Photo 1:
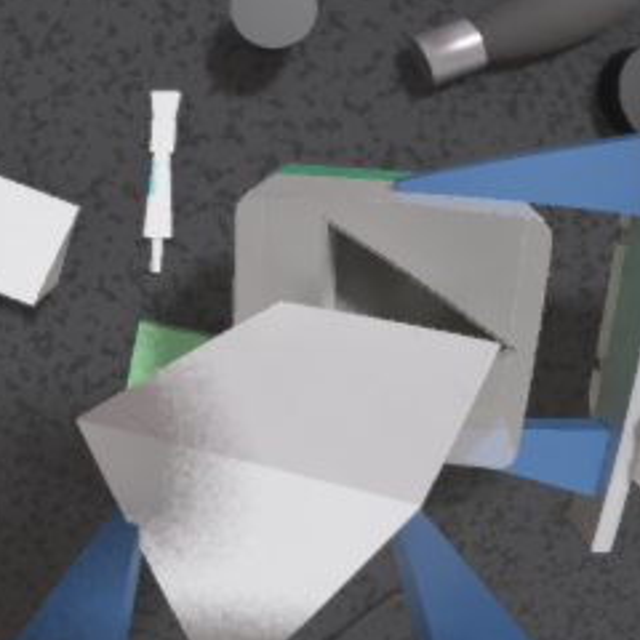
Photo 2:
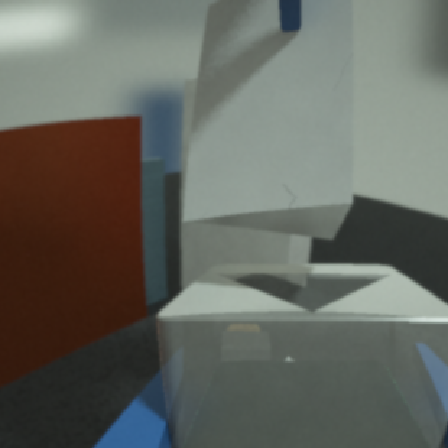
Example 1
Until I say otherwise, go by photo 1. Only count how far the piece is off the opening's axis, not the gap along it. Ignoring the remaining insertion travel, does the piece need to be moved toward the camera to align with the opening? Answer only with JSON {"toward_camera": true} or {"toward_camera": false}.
{"toward_camera": true}
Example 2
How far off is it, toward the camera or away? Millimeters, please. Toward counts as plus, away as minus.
-4 mm
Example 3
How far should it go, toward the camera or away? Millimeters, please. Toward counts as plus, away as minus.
+4 mm
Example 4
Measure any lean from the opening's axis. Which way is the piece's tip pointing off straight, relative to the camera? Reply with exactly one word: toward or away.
away
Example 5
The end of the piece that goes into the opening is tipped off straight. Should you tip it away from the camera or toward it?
toward
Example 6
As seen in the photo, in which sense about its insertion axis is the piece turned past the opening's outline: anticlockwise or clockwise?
anticlockwise
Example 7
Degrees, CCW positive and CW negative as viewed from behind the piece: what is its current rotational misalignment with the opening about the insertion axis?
28.7°
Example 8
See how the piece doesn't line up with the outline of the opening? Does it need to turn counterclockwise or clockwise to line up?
clockwise
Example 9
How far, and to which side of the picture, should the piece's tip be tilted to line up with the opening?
13.9° to the left
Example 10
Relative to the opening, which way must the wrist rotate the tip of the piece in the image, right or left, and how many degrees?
Left, 13.9 degrees
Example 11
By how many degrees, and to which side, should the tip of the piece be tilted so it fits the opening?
13.9° to the left
